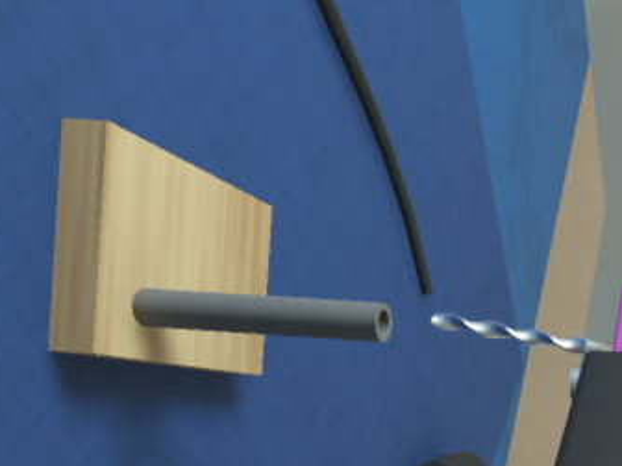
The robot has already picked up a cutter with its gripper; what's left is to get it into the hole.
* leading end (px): (434, 318)
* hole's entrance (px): (384, 322)
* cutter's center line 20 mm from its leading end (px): (534, 337)
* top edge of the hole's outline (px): (384, 310)
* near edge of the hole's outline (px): (378, 322)
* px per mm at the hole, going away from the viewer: 2.2
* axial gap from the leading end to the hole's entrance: 9.2 mm
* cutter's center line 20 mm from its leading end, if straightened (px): (534, 325)
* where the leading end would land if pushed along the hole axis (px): (388, 315)

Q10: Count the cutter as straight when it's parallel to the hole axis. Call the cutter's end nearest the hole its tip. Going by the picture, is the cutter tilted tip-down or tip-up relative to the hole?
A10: tip-up

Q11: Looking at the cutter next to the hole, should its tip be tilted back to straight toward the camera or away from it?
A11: Its tip should be tilted back away from the camera.

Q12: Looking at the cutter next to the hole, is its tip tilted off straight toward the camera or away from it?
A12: Its tip is tilted off toward the camera.

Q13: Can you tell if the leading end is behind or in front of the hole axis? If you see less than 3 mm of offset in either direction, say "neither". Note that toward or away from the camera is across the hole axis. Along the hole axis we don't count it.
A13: neither

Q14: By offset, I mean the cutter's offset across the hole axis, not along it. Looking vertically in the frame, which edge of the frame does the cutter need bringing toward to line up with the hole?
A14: The bottom edge

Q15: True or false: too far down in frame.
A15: False
